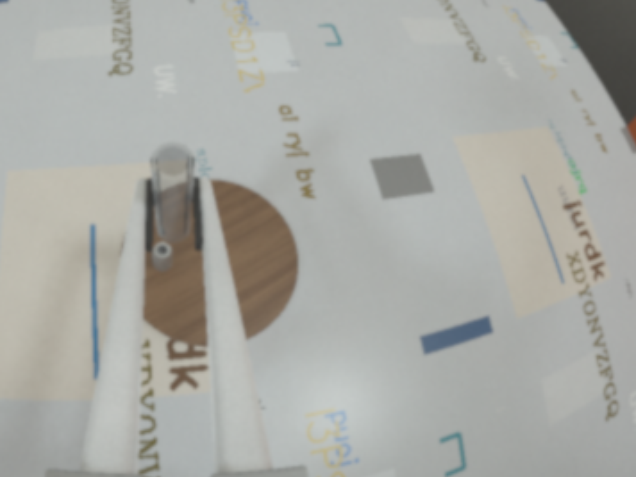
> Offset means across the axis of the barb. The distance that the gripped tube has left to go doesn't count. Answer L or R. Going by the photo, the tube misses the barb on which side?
R

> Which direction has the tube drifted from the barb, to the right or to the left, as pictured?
It has drifted to the right.

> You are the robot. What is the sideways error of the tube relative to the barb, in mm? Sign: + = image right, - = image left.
+3.9 mm

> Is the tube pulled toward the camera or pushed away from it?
pulled

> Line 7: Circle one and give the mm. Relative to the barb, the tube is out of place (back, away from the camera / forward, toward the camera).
Forward, toward the camera, 1.8 mm
